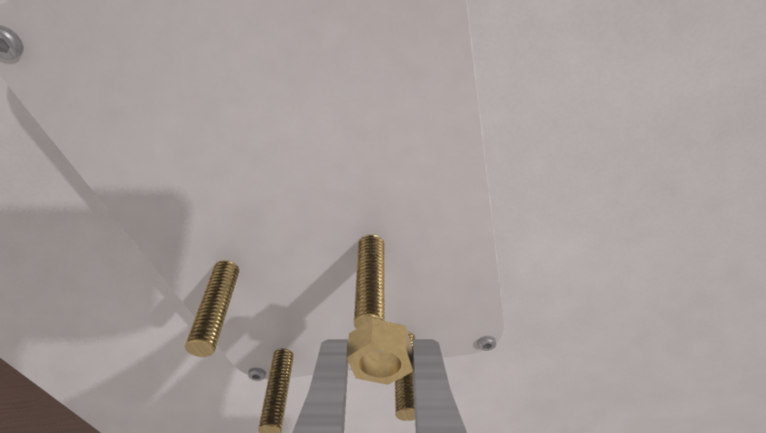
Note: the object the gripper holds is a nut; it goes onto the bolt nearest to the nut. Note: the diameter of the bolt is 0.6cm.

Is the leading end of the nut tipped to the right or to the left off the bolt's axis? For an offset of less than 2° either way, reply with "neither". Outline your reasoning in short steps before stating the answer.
Leading end at (380, 339)
10 mm back along its center line: (379, 391)
If it were straight, that would be at (380, 394)
The difference has a component of 1.6 px to the left
At about 6.6 px/mm, that's 1.6 / 6.6 = 0.2 mm
Its tail end leans asin(0.2 / 10) = 1° that way, so its leading end points to the right
Final answer: neither

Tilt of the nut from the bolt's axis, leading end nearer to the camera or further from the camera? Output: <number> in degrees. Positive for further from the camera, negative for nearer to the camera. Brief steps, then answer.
Leading end at (380, 339)
10 mm back along its center line: (379, 391)
If it were straight, that would be at (380, 394)
The difference has a component of 2.7 px nearer to the camera
At about 3.39 px/mm, that's 2.7 / 3.39 = 0.8 mm
Its tail end leans asin(0.8 / 10) = 5° that way, so its leading end points further from the camera
Final answer: 5

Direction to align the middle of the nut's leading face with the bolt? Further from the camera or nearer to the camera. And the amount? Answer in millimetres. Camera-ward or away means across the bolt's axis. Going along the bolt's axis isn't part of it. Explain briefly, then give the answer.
Leading end at (380, 339), bolt at (369, 324)
Gap along the axis ≈ 7.7 mm
Pushed straight on, it lands at (381, 302)
Its miss has a component of 22.1 px nearer to the camera
Scale that way ≈ 3.37 px/mm
Offset = 22.1 / 3.37 = 6.6 mm
Final answer: Further, 6.6 mm

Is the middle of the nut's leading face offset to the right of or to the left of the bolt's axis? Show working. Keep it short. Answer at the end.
Leading end at (380, 339), bolt at (369, 324)
Gap along the axis ≈ 7.7 mm
Pushed straight on, it lands at (381, 302)
Its miss has a component of 11.6 px to the right
Scale that way ≈ 5.41 px/mm
Offset = 11.6 / 5.41 = 2.1 mm
Final answer: Right
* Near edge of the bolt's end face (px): (369, 315)
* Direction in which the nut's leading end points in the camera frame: [0.02, -0.59, 0.81]
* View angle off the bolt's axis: 54°
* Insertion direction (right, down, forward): [0.00, -0.65, 0.76]
